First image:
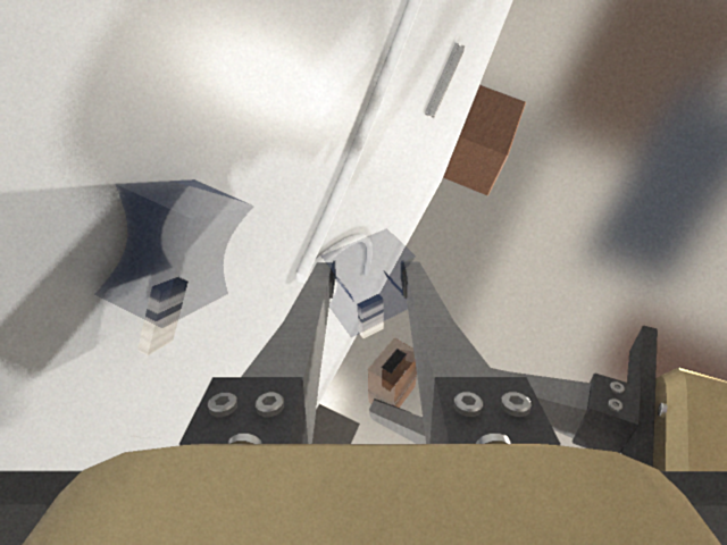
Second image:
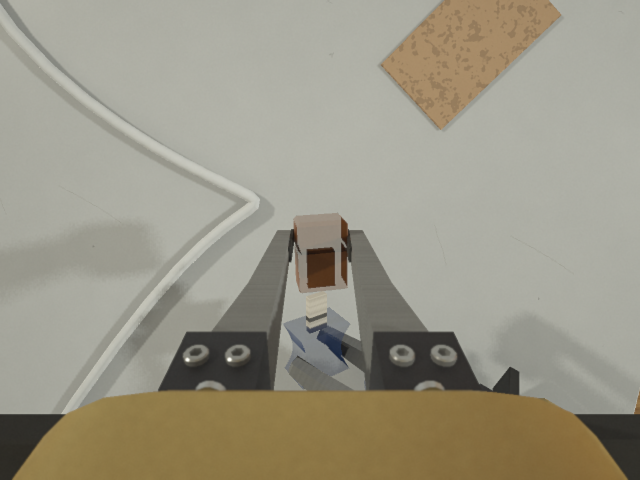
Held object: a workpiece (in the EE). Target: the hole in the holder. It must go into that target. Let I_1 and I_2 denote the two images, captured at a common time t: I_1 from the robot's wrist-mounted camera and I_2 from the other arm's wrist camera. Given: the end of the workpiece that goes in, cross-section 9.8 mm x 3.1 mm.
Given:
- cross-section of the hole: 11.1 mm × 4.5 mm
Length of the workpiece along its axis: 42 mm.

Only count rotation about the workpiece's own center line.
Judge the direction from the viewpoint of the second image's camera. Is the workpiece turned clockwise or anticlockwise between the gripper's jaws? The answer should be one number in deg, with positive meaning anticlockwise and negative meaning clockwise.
-30.8
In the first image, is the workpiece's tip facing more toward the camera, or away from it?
Away
